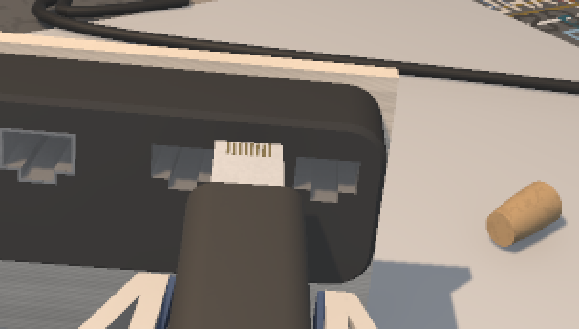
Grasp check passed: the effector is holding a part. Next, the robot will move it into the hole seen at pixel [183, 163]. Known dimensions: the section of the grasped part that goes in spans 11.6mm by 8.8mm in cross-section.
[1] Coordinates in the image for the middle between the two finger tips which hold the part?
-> (246, 294)

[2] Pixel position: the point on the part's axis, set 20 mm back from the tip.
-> (243, 236)

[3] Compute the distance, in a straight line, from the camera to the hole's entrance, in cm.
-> 15.8 cm

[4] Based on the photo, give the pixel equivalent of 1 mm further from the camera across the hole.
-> 4.8

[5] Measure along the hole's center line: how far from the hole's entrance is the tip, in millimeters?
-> 7.1 mm

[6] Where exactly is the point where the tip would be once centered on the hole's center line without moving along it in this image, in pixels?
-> (176, 185)

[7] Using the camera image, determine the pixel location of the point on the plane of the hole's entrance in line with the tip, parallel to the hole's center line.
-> (251, 136)

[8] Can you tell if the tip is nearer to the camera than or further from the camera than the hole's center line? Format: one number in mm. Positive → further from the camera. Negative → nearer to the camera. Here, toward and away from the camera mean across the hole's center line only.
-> -8.4

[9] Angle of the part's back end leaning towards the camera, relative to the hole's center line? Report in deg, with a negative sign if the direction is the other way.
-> -3.3

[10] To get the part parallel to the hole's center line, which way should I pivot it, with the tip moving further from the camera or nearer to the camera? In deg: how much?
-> Further, 3.3 degrees

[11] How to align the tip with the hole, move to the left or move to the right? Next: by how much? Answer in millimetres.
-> Left, 10.7 mm

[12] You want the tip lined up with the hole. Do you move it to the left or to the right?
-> Left

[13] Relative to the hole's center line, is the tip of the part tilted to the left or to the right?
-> Left

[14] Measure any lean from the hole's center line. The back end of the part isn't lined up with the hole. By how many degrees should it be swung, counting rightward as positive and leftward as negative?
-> -4.9°
